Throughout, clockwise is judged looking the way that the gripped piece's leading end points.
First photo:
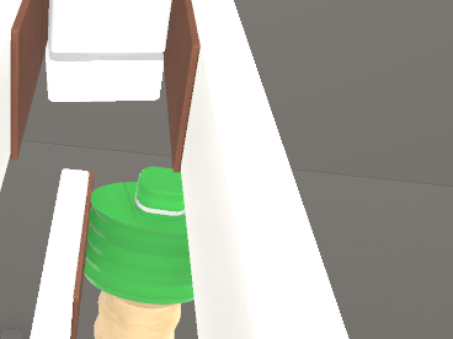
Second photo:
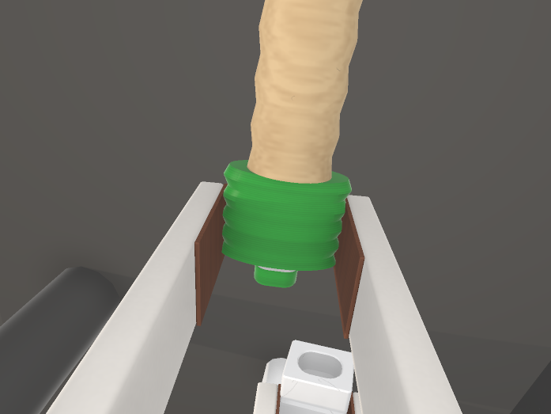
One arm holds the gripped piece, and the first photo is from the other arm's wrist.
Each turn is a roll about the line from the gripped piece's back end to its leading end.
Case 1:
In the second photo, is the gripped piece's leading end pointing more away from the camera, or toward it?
away
